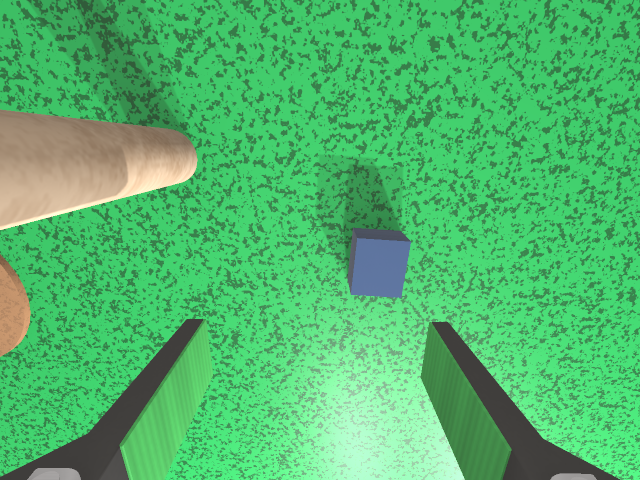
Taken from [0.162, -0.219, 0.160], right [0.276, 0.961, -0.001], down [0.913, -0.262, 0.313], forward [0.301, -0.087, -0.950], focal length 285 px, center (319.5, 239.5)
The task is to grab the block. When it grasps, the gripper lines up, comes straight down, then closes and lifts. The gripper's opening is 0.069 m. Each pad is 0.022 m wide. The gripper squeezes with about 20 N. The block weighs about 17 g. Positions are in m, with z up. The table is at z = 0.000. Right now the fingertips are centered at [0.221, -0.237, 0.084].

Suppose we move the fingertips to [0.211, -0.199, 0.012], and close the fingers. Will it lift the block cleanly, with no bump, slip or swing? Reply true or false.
true

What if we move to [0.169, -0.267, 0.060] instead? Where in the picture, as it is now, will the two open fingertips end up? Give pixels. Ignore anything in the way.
[100, 205] and [293, 208]

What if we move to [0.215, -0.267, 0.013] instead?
[203, 267] and [325, 268]

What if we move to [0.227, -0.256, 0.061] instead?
[194, 331] and [362, 333]

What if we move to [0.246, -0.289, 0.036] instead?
[170, 345] and [302, 347]
